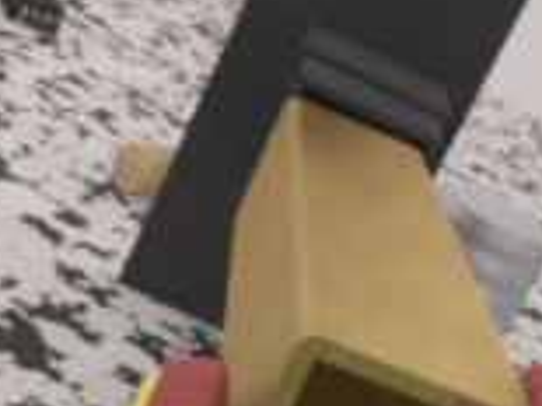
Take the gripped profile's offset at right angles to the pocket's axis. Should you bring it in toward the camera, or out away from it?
Out away from it
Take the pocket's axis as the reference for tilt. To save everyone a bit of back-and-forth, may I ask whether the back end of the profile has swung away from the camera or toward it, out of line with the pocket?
Toward
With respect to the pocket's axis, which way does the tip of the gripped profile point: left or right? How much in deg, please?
5° left
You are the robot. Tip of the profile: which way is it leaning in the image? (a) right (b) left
b
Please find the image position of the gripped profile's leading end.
(327,189)
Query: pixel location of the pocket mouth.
(337,175)
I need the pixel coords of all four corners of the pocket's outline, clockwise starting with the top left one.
(305,85), (429,145), (368,262), (247,205)
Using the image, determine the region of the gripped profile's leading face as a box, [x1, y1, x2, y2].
[232, 94, 424, 279]
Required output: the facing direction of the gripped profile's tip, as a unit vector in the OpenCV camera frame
[-0.06, -0.30, 0.95]
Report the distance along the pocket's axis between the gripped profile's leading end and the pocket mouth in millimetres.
Unclear from this far: probably 6 to 37 mm. A closer look would settle it.
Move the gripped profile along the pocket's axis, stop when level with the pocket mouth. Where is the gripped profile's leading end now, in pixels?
(333,163)
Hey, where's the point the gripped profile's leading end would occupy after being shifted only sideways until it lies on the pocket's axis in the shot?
(332,203)
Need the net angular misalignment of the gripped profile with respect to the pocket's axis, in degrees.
5
